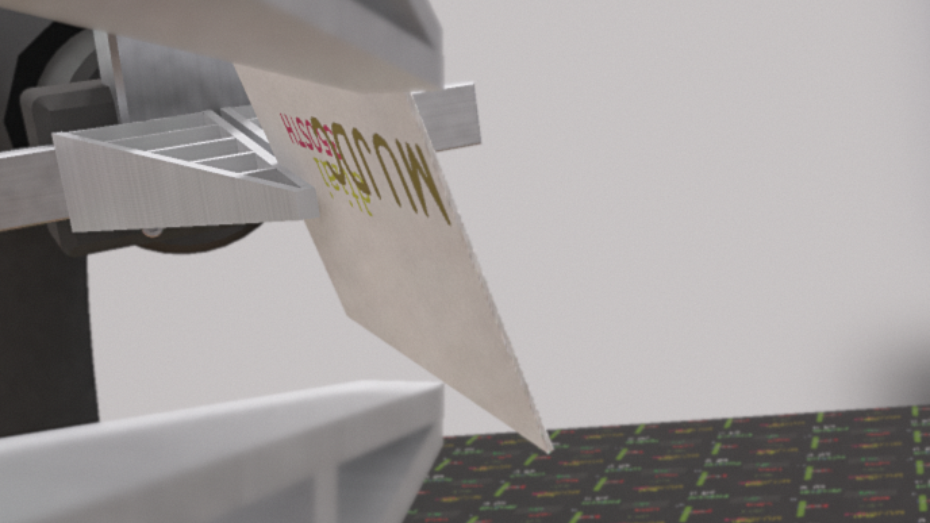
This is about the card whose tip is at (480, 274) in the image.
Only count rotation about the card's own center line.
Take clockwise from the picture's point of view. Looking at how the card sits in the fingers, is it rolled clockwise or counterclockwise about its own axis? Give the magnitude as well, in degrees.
Counterclockwise, 15°
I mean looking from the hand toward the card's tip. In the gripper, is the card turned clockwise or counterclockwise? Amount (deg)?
Clockwise, 15°
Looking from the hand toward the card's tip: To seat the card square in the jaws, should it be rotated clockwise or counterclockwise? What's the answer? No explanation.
Counterclockwise
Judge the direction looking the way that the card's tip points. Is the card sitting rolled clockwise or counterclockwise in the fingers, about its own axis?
Clockwise
